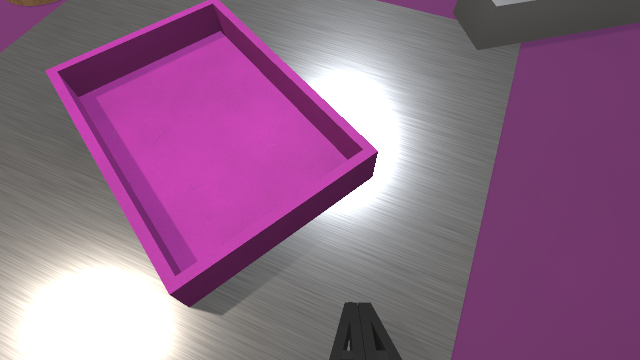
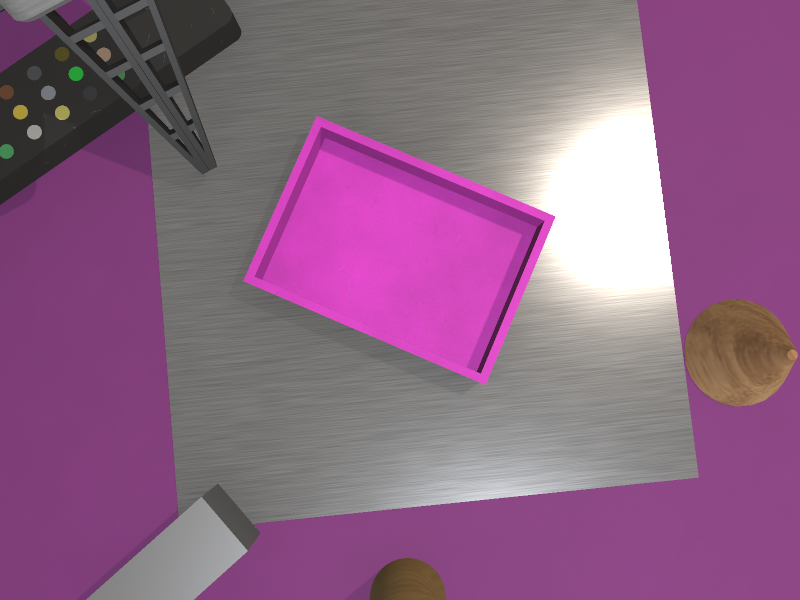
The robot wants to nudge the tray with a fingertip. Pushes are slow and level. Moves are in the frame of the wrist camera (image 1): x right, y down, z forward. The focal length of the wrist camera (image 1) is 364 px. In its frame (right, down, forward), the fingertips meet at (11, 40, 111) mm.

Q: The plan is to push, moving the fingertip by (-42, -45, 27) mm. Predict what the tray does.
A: It slides along with almost no turn.

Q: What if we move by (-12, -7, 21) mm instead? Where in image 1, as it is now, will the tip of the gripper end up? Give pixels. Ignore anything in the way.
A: (317, 270)
